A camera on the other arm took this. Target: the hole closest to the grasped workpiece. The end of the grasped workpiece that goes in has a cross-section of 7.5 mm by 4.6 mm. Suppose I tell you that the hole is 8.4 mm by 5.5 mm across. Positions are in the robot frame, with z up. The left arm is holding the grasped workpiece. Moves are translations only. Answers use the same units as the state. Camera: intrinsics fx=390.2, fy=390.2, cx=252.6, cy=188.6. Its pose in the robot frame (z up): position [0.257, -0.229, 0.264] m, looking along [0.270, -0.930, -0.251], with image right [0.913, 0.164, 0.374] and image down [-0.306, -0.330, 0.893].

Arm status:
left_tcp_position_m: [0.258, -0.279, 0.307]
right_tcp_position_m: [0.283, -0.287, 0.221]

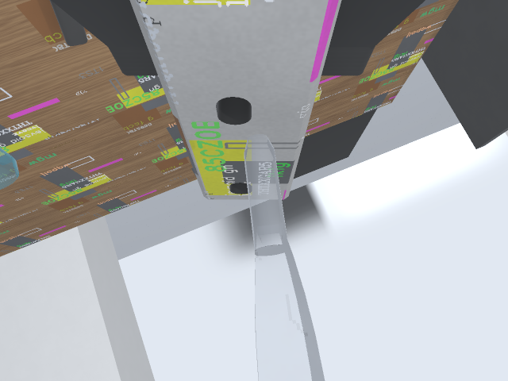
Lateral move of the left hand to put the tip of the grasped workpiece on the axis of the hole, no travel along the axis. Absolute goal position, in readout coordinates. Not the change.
[0.255, -0.279, 0.306]
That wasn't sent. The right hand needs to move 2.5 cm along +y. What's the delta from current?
[0.000, 0.025, 0.000]
